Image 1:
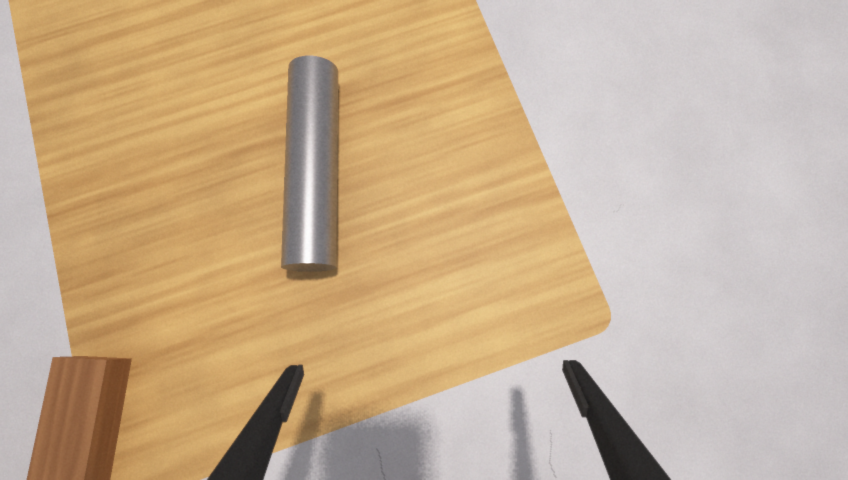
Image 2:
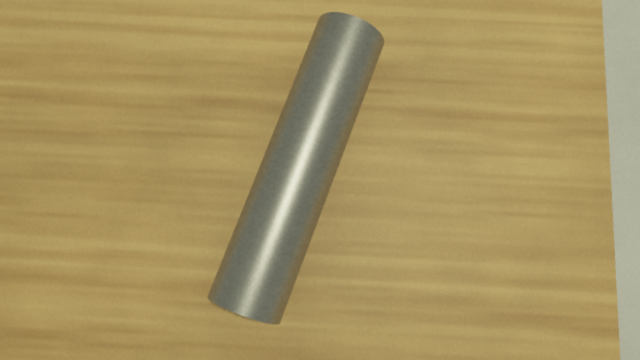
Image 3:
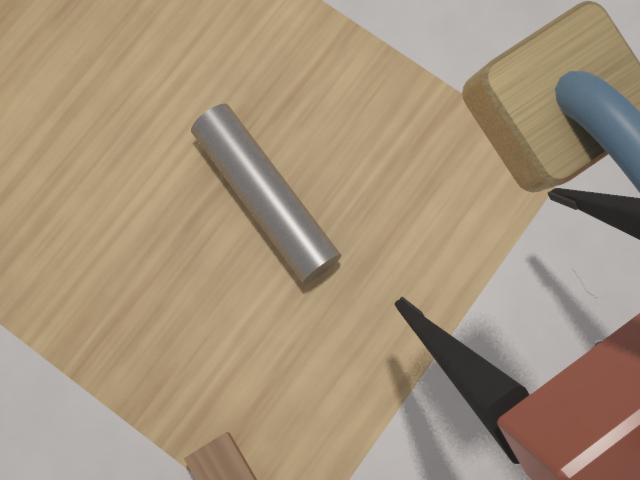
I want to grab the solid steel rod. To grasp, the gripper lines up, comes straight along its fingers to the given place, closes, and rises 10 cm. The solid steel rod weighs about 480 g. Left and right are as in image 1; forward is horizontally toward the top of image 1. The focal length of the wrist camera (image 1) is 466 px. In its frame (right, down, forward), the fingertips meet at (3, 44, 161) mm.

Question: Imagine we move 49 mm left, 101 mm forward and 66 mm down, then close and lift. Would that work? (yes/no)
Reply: yes
